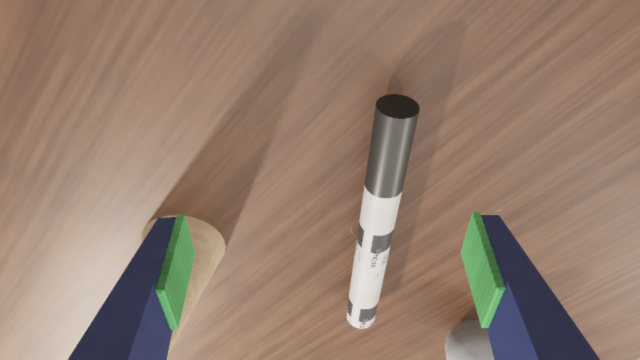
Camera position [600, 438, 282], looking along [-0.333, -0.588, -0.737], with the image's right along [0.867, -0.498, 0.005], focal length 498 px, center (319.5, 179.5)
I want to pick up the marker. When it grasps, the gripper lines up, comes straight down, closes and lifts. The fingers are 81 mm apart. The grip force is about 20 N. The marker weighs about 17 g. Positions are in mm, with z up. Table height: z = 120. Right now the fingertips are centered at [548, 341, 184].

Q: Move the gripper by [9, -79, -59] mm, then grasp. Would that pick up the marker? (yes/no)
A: yes
